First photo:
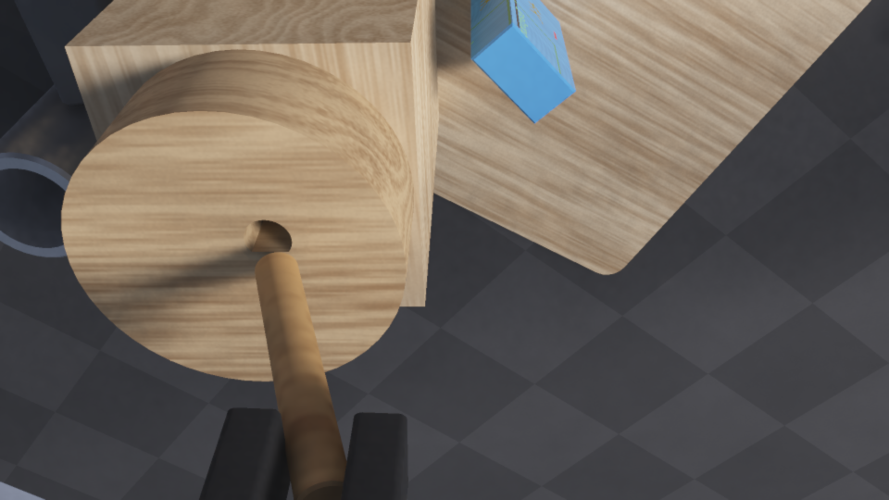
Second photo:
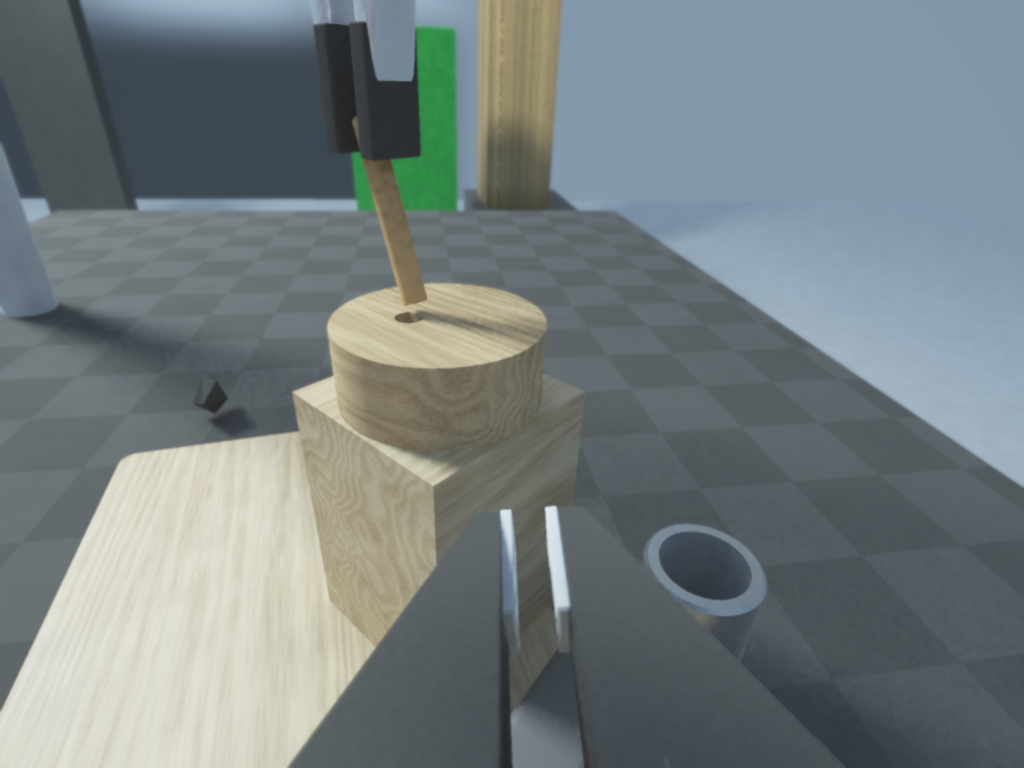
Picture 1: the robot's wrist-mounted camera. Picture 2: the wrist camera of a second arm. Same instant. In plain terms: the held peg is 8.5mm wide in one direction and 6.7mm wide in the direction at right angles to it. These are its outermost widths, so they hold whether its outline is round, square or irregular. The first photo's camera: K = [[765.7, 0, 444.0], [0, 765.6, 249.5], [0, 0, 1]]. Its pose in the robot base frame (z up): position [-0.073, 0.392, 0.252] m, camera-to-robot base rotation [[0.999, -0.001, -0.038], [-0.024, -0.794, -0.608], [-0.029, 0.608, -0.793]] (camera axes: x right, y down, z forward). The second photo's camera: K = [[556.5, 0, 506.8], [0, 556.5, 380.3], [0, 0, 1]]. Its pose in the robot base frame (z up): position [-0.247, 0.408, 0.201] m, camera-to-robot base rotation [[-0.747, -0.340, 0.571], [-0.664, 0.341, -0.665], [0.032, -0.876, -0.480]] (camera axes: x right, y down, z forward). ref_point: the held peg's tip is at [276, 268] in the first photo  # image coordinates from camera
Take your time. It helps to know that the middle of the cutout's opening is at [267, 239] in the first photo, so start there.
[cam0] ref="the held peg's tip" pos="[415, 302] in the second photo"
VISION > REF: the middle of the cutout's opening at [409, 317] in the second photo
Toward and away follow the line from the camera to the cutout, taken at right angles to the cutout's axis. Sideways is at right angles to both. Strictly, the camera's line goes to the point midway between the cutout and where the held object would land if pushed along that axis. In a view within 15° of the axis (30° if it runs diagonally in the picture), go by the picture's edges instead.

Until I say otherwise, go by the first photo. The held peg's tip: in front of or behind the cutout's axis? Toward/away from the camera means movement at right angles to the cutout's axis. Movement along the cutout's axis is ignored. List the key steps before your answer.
The first photo: tip at [276, 268], cutout at [267, 239]
The second photo: tip at [415, 302], cutout at [409, 317]
Let g be the gap along the axis, d the offset away from the first photo's camera, and s the offset to the right in the first photo
s ≈ 3.4 mm
In the first photo it looks 4.8 mm out along the axis: 0.63 g + 0.77 d - 0.01 s = 4.8
In the second photo it looks 4.9 mm out along the axis: 0.93 g + 0.1 d + 0.37 s = 4.9
Solving: g = 3.6 mm, d = 3.4 mm
Answer: Behind
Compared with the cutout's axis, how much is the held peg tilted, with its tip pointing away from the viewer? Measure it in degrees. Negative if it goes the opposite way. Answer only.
8
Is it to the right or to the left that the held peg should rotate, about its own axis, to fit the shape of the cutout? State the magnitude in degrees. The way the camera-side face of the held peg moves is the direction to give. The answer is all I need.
3° left
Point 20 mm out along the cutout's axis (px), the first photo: [243, 306]
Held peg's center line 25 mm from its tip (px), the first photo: [293, 352]
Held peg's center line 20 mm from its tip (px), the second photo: [399, 240]
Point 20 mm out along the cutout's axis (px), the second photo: [406, 256]
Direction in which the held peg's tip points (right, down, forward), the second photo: [0.22, 0.94, 0.28]
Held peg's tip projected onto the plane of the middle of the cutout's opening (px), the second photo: [416, 312]
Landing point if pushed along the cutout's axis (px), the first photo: [279, 257]
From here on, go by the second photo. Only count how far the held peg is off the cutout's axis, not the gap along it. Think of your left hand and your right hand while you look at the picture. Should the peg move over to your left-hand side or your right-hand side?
It should move over to the left-hand side.
